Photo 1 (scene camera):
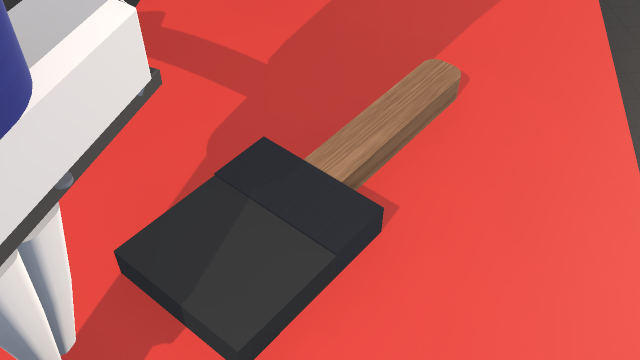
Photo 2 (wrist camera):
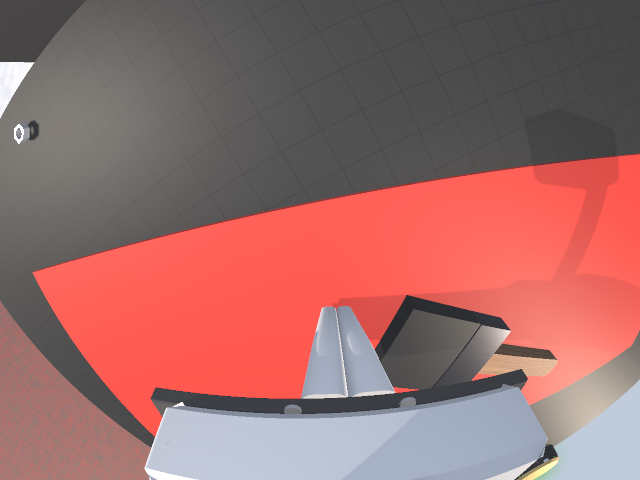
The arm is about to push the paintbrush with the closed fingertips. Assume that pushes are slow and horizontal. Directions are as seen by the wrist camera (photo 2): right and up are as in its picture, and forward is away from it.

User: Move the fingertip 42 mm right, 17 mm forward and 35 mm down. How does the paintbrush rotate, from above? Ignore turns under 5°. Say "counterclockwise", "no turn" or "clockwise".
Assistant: counterclockwise

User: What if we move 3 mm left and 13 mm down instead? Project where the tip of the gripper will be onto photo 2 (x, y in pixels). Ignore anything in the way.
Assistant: (330, 337)

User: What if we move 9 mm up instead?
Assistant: (335, 292)

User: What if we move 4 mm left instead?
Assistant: (326, 311)

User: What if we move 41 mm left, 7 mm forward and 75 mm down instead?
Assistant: (260, 430)

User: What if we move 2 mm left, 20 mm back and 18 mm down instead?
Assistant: (333, 363)
